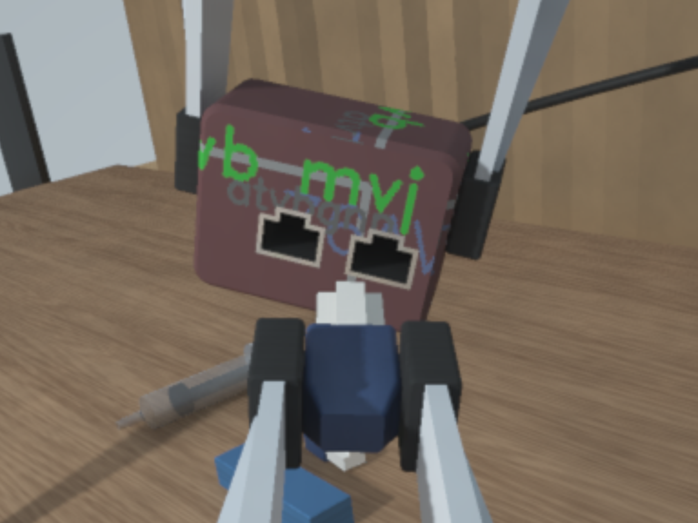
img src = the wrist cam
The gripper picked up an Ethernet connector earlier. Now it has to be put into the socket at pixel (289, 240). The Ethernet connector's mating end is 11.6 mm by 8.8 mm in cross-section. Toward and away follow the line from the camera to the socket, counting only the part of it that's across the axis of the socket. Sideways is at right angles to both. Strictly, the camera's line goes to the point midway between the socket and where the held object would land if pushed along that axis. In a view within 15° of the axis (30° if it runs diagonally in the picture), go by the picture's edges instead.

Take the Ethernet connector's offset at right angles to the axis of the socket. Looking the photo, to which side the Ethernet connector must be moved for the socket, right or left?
Left

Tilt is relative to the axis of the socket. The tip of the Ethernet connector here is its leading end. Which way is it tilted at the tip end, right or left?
left

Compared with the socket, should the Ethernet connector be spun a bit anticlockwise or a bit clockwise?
clockwise

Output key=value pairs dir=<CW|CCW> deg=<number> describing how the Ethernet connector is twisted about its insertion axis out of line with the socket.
dir=CCW deg=7
